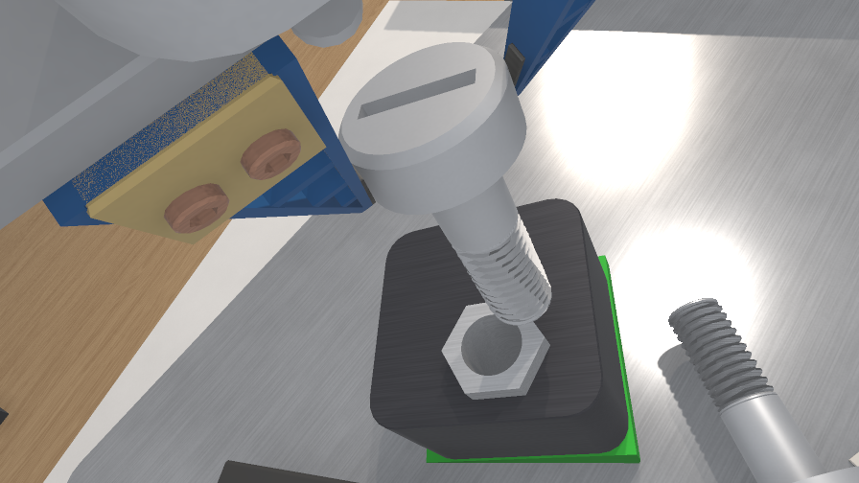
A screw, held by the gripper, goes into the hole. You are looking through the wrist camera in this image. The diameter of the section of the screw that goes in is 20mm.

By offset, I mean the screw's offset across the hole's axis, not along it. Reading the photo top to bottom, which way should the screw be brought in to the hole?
Toward the bottom

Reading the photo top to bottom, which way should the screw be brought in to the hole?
Toward the bottom

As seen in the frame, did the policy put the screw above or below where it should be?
Above

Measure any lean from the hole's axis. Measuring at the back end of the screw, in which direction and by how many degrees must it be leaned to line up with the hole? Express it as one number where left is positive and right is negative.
+3°

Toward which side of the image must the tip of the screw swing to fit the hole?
Right

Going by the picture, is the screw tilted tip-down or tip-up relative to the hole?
tip-down

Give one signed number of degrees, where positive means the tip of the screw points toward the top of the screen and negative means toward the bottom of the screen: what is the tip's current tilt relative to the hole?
-5

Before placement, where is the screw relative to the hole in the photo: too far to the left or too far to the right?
It's too far to the right.

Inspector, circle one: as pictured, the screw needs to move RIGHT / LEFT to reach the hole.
Left
